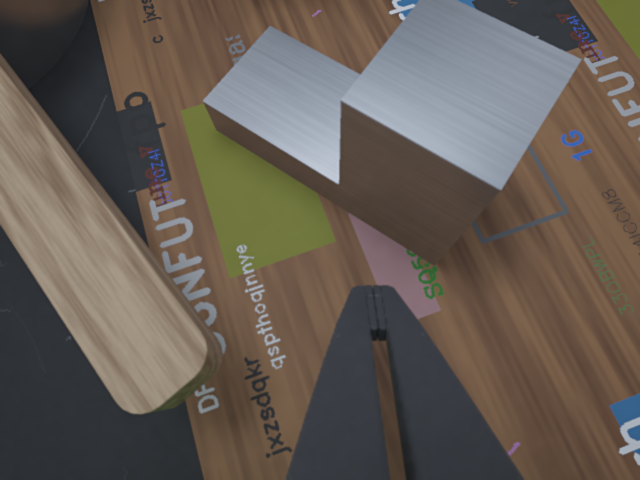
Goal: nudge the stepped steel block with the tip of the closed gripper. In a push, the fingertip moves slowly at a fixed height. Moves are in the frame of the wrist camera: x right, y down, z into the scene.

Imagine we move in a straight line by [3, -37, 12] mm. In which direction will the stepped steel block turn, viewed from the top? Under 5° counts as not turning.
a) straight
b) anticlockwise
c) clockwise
a

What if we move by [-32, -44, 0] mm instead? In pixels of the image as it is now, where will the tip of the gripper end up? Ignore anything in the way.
[245, 117]

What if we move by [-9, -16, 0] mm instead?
[335, 226]

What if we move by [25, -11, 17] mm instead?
[450, 245]
